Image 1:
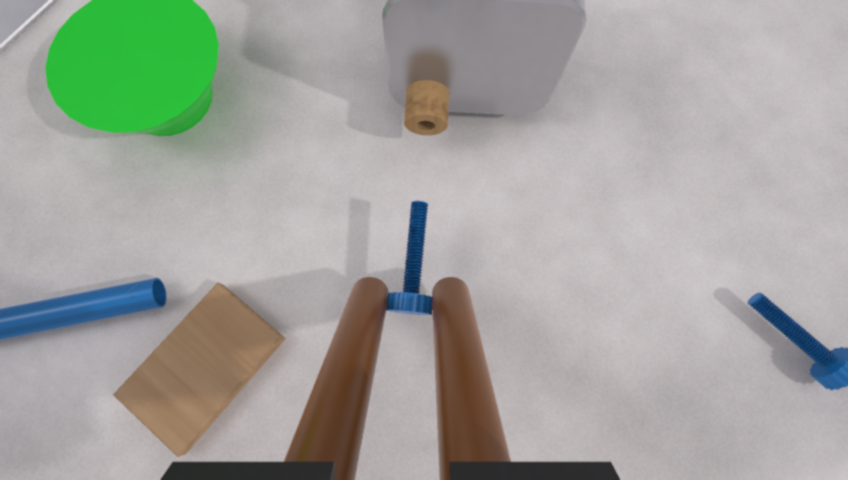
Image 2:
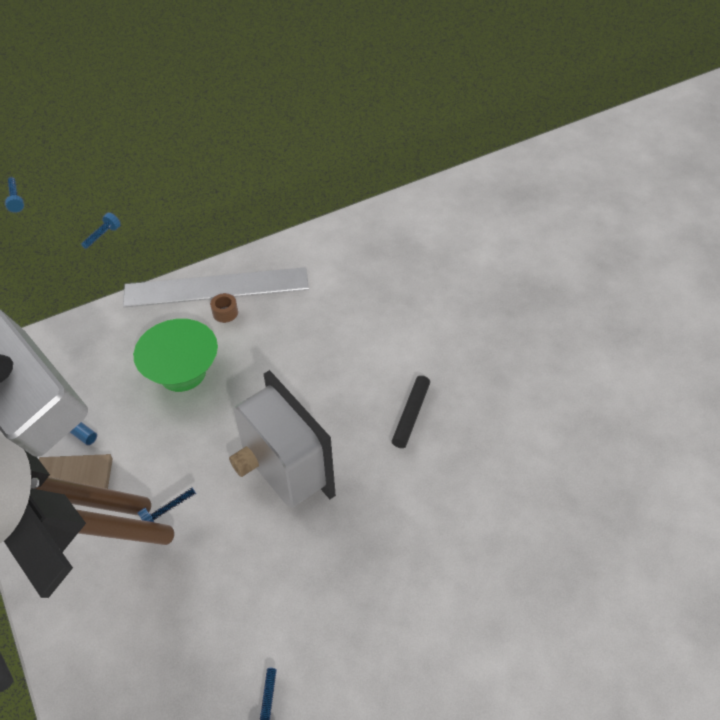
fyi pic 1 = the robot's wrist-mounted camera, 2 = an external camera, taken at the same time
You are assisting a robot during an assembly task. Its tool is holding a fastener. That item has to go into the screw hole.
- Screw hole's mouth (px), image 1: (425, 125)
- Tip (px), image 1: (419, 203)
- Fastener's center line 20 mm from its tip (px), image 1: (413, 262)
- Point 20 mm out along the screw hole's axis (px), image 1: (422, 178)
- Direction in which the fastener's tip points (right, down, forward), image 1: [0.09, -0.97, 0.21]
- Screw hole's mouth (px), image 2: (235, 467)
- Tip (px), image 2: (194, 490)
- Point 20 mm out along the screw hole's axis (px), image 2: (208, 484)
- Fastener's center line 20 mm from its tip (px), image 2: (166, 508)
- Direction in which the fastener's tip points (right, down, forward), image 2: [0.81, -0.51, 0.30]
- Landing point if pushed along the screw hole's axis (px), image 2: (234, 464)
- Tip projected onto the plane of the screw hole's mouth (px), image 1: (424, 122)
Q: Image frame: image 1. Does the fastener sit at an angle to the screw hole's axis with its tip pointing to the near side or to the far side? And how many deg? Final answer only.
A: 4° to the near side
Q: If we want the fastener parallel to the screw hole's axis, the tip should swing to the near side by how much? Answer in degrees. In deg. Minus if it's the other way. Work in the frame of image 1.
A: -4
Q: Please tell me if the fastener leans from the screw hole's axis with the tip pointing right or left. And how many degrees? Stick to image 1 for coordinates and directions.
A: 2° right
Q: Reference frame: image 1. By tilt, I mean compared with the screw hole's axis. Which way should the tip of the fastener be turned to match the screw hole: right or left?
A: Left
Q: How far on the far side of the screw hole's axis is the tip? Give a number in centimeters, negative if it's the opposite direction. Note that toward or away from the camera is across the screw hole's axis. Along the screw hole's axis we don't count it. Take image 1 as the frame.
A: -0.22
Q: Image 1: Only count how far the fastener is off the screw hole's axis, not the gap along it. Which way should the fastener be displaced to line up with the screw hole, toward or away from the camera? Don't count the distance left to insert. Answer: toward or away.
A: away
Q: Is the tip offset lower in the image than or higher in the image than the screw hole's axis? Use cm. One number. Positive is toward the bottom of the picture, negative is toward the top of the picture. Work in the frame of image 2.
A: -0.16
